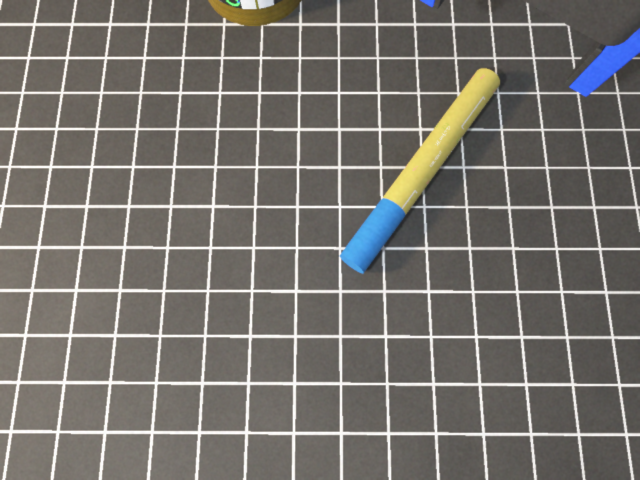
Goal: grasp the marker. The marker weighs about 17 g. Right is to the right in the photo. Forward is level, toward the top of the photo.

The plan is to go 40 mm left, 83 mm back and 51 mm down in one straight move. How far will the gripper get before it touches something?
All the way
